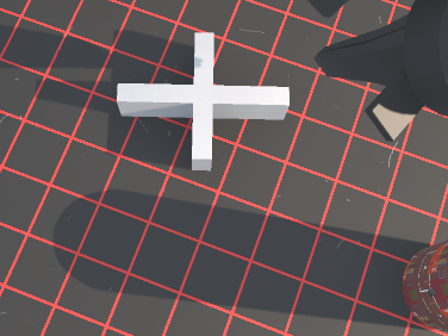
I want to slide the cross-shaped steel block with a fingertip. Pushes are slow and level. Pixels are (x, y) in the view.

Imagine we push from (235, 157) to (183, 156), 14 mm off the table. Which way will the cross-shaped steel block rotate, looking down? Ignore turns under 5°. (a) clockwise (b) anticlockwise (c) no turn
a
